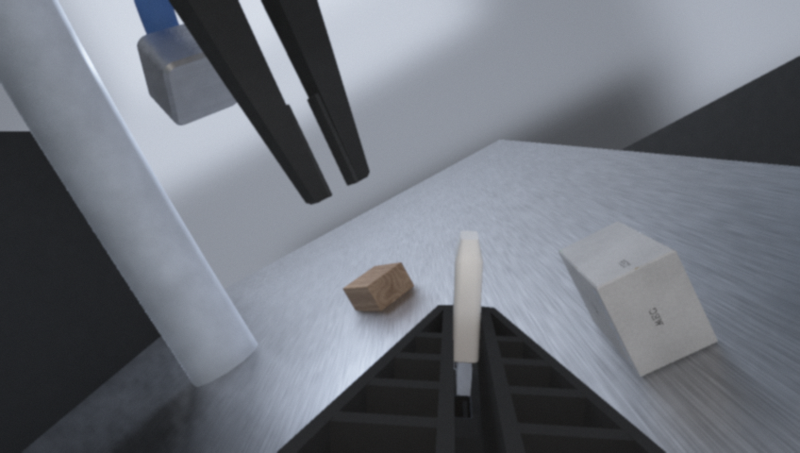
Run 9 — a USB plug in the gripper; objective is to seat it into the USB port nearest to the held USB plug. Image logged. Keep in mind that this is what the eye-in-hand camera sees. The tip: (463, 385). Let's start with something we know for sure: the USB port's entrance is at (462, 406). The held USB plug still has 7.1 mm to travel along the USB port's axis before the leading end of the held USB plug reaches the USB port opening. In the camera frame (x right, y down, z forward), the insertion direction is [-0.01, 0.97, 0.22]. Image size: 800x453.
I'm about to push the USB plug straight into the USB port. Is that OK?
Yes. It's lined up and straight, so guide it straight in.
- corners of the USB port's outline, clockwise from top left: (454, 395), (469, 396), (470, 418), (454, 417)
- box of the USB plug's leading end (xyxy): [455, 376, 470, 396]
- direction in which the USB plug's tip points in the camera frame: [-0.01, 0.97, 0.22]
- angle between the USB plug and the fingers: 90°
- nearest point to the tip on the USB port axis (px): (463, 386)
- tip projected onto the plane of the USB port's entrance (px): (462, 406)
